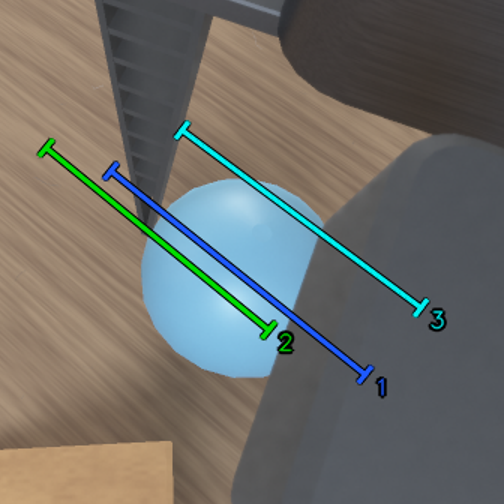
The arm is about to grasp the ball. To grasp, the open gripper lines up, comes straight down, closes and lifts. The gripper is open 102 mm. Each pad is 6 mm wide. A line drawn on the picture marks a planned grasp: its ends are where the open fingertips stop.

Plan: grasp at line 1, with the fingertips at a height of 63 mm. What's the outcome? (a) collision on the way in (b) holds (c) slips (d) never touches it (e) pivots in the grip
c
